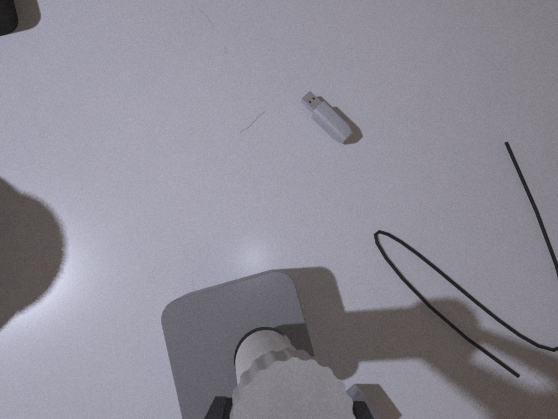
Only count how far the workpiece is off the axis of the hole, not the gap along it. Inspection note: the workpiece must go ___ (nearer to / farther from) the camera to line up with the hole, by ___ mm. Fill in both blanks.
Farther from, 2.2 mm
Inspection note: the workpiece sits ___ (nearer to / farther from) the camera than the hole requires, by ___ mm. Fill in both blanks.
Nearer to, 2.2 mm
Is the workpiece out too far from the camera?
No
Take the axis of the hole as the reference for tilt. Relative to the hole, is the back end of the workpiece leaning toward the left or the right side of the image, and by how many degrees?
Toward the right side, 5 degrees
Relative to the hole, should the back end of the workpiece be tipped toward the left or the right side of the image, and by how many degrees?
Toward the left side, 5 degrees
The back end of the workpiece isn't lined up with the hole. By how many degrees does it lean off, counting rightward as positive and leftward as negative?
+5°
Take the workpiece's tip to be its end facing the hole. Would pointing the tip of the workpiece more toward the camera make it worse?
No
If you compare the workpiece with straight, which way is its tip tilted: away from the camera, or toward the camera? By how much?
Away from the camera, 2 degrees
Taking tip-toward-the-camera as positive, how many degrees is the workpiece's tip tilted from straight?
-2 degrees
